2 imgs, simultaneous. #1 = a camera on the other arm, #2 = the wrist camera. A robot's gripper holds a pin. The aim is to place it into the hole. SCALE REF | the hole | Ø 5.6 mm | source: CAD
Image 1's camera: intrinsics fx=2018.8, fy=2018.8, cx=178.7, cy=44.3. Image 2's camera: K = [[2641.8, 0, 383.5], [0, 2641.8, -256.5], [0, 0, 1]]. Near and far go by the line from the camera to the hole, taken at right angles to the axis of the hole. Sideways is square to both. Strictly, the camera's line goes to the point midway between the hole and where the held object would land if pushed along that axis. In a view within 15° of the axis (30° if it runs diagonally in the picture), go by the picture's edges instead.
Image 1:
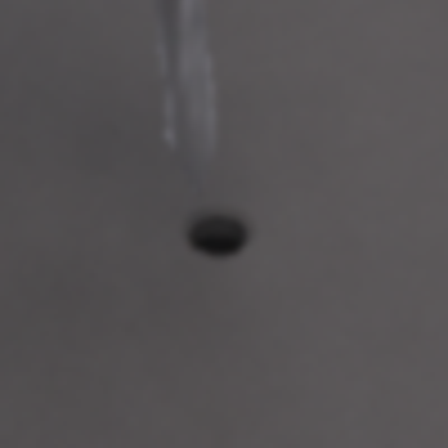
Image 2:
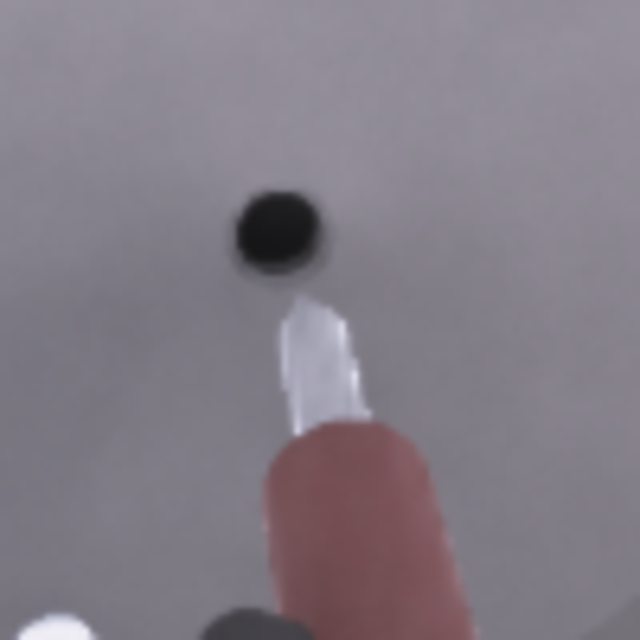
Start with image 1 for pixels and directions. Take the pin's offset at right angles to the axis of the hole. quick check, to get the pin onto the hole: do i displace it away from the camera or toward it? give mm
away from the camera, 1 mm

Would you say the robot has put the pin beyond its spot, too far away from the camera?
No

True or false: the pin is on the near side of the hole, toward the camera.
True

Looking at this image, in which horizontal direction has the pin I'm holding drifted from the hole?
To the left.

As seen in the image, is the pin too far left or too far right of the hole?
Too far left

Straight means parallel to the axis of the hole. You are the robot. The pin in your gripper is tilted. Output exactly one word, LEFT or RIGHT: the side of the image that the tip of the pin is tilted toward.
RIGHT

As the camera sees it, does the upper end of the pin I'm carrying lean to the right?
No

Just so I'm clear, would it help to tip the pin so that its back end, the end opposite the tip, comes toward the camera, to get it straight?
Yes
